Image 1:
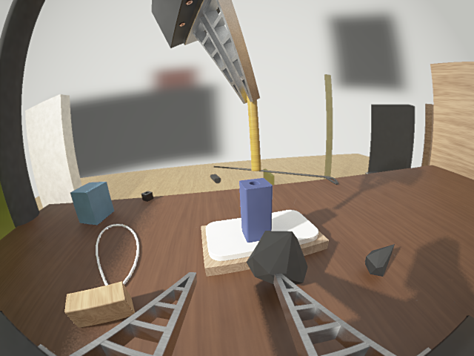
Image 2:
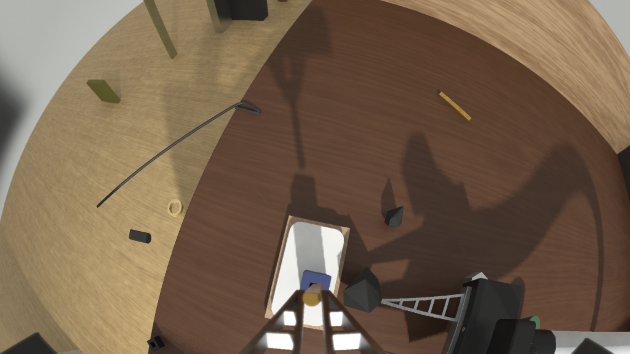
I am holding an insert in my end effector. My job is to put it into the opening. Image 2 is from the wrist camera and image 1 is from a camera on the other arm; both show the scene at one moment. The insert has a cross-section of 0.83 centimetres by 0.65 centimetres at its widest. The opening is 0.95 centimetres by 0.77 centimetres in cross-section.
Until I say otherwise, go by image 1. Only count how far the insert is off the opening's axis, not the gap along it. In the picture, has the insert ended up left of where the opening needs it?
No
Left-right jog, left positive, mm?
1.5 mm
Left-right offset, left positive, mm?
-1.5 mm
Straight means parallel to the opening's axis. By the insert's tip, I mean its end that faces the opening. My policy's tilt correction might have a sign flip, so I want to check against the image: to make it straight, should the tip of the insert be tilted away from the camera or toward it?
The tip should be tilted away from the camera.
